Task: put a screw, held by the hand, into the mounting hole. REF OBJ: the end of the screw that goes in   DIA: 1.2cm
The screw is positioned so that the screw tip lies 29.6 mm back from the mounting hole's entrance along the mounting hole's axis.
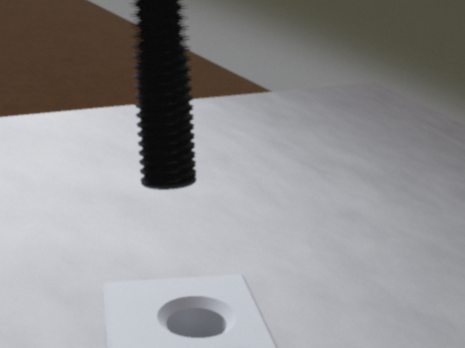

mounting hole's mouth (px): [196, 315]
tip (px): [168, 182]
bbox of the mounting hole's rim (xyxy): [166, 300, 227, 332]
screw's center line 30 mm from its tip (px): [160, 32]
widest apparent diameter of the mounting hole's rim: 61 px
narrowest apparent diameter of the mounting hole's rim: 32 px
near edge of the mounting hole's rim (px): [197, 332]
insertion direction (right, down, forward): [0.00, 0.92, 0.40]
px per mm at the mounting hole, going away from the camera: 2.4
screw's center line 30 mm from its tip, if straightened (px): [169, 34]
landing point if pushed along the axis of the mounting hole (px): [168, 306]
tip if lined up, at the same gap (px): [199, 189]
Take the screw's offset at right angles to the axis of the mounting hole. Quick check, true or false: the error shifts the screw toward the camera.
False
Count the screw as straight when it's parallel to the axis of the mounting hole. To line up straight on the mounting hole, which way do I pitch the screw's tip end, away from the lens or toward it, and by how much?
Away from the lens, 6°
